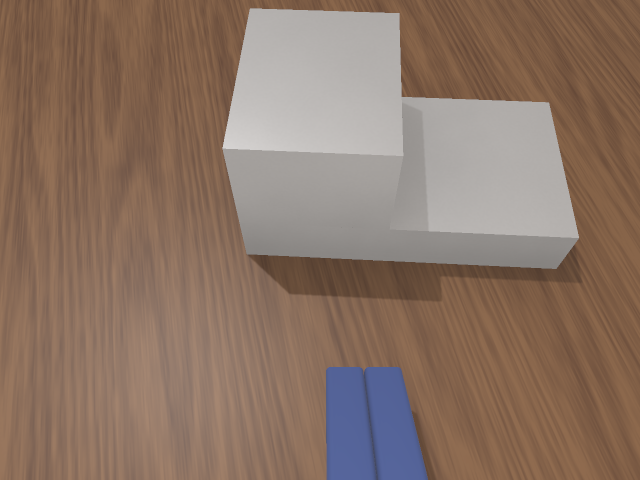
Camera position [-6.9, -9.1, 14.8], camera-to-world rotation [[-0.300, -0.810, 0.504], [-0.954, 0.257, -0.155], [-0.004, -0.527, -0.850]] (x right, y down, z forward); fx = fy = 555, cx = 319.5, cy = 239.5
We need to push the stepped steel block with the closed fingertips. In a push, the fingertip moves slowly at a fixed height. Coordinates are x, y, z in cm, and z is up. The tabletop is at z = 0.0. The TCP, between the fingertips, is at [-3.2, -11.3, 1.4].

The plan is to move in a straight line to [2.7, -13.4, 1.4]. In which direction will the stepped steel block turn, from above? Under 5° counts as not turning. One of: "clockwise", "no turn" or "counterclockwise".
no turn
